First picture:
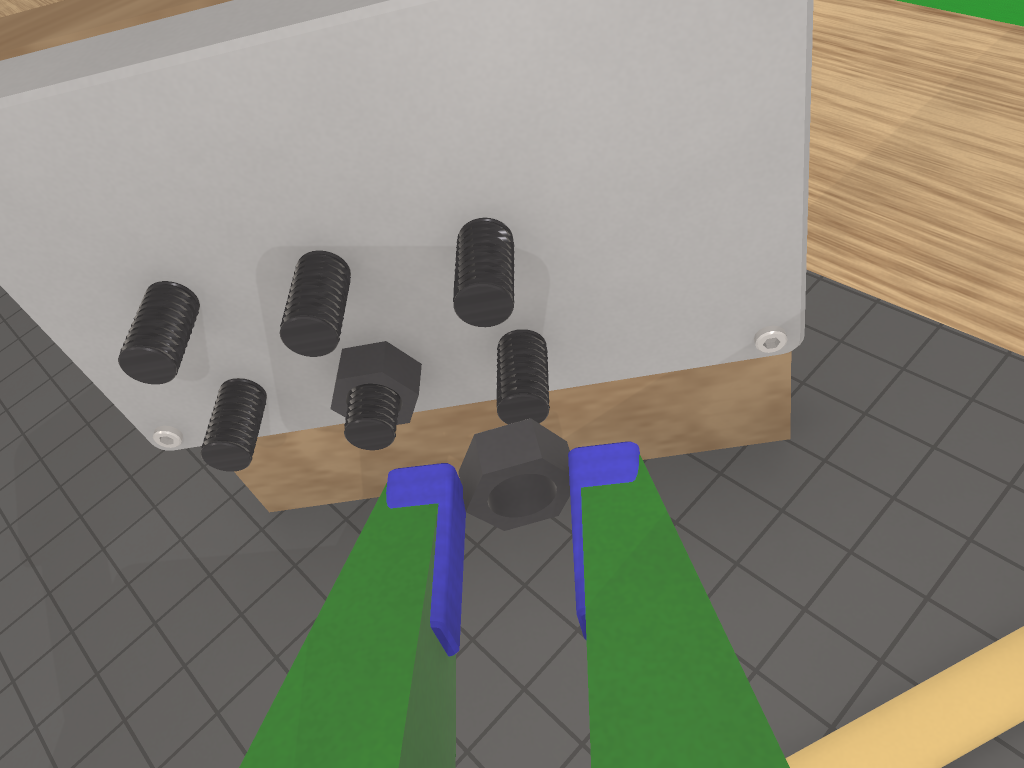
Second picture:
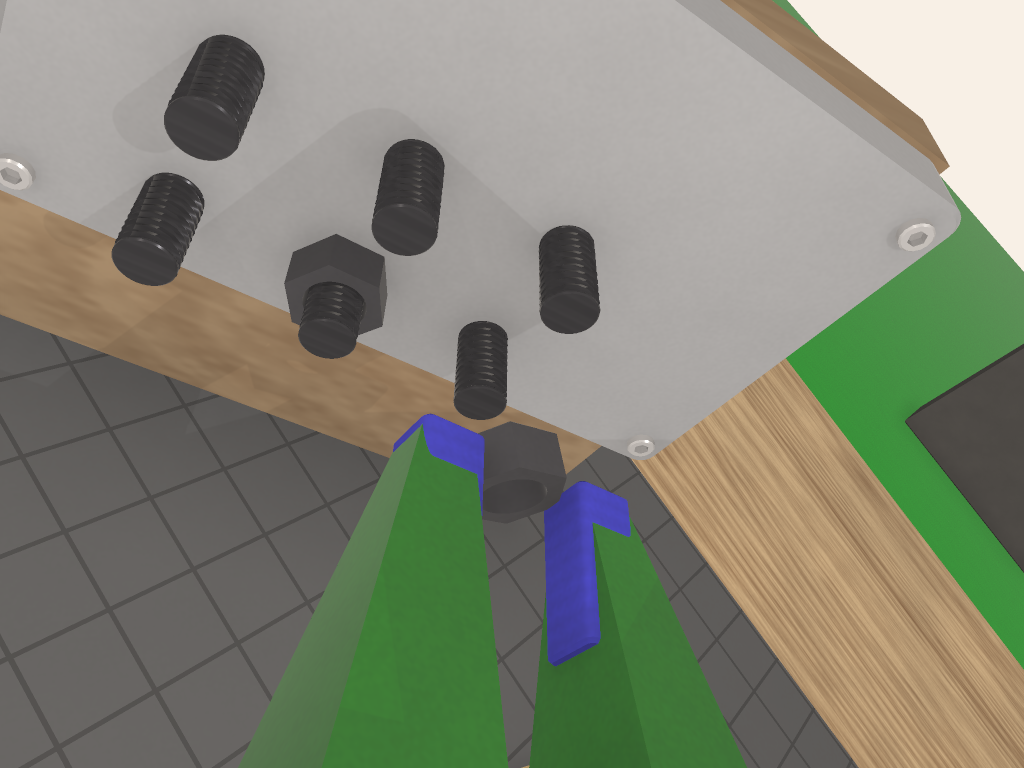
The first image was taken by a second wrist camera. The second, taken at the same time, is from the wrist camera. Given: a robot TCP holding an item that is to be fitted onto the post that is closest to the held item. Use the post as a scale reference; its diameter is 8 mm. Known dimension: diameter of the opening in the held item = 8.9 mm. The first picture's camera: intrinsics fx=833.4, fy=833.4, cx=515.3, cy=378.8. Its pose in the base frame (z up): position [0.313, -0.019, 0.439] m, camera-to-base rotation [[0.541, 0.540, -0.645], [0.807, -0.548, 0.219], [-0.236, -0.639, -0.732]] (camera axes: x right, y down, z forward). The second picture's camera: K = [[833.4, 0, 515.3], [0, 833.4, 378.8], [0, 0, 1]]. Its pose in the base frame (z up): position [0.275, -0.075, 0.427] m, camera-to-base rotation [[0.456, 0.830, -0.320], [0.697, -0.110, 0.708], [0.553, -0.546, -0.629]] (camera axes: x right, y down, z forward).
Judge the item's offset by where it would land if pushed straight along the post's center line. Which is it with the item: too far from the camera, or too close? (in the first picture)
Too close to the camera, 6.7 mm.
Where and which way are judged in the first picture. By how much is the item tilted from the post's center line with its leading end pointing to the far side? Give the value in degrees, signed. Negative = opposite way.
3
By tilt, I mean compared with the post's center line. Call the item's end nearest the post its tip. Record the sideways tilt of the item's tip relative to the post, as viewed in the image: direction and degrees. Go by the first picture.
Left, 11°
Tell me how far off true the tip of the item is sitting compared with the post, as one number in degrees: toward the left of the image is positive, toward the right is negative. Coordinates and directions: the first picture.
11°
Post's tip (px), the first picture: [523, 412]
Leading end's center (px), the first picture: [512, 454]
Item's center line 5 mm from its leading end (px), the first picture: [519, 484]
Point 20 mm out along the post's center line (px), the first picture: [524, 531]
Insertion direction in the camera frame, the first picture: [0.00, -0.75, 0.66]
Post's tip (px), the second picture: [479, 404]
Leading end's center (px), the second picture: [504, 450]
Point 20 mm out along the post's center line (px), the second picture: [474, 523]
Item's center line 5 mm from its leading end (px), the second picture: [510, 484]
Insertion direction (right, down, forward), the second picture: [0.01, -0.75, 0.66]
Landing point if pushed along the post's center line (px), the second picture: [505, 378]
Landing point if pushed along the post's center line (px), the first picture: [512, 382]
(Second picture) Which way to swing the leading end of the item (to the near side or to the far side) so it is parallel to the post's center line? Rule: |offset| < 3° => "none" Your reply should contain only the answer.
Far side
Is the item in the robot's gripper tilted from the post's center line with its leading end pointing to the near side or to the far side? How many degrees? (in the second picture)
5° to the near side
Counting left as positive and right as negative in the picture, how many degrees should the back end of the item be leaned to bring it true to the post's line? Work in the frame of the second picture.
10°
